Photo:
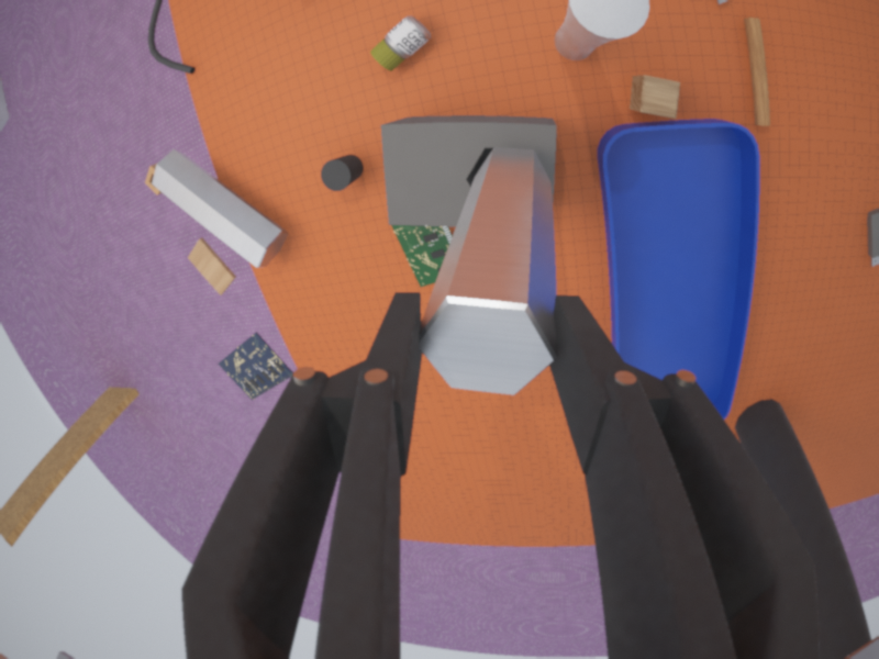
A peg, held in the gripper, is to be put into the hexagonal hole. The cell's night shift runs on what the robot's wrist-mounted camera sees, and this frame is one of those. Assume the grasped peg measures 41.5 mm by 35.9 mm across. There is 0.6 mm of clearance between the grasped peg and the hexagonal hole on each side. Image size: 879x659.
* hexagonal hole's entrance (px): [504, 180]
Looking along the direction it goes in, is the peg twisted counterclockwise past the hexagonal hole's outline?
No.
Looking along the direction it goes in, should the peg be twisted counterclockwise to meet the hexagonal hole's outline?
Yes.
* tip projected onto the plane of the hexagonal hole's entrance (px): [513, 177]
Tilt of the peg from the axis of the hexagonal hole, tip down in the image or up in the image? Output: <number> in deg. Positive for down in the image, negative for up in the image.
-9
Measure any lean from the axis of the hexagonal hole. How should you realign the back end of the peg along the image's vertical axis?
Tilt it up
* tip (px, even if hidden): [512, 178]
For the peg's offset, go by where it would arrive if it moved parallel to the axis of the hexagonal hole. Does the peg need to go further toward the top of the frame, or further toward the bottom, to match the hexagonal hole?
Further toward the bottom
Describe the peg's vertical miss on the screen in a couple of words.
Too far up
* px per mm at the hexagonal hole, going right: 1.8
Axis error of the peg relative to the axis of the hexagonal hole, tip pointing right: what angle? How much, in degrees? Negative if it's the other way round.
-1
